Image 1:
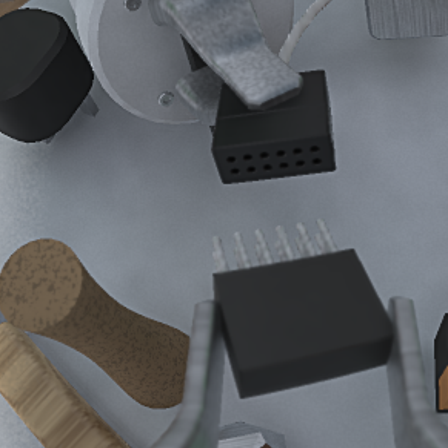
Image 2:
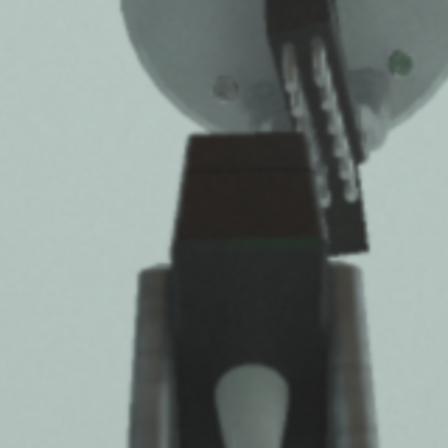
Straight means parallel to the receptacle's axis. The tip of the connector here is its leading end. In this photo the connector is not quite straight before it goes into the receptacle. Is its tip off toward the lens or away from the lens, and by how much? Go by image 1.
Away from the lens, 4°
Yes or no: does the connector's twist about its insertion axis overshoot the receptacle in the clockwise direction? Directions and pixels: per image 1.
Yes
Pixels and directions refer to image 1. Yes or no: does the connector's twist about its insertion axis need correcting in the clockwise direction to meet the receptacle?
No
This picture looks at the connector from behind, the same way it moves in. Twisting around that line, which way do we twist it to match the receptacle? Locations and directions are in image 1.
Counterclockwise.
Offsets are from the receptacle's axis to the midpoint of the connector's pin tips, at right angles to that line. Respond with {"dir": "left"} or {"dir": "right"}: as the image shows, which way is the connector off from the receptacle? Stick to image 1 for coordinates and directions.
{"dir": "left"}
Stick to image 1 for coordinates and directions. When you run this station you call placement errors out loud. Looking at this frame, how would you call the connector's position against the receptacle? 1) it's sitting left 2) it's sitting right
1
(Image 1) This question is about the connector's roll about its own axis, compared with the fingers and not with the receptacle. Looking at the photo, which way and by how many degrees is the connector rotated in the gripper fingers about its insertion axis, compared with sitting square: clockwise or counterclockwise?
clockwise, 5°
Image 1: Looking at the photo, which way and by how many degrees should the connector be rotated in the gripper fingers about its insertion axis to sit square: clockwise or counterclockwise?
counterclockwise, 5°
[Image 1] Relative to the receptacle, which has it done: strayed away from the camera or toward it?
toward
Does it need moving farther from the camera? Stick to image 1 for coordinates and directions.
Yes.
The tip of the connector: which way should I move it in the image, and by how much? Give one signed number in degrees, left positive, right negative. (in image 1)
-16°
